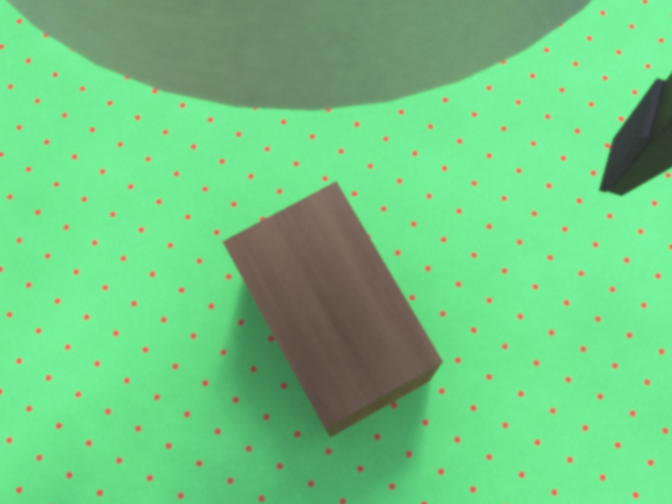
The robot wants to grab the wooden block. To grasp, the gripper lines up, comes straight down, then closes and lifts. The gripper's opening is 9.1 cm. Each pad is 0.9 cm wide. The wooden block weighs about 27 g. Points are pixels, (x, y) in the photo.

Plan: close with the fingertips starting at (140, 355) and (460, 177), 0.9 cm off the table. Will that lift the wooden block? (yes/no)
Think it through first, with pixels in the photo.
Way in: clear.
The fingers overlap it by 2.4 cm from their tips.
Width at the pads: 2.8 cm
Once gripped, the pads press on it head-on.
Weight: about 27 g
Center of mass: (333, 315), 1.6 cm horizontally from the middle of where it's gripped
The pads can hold that.
Answer: yes
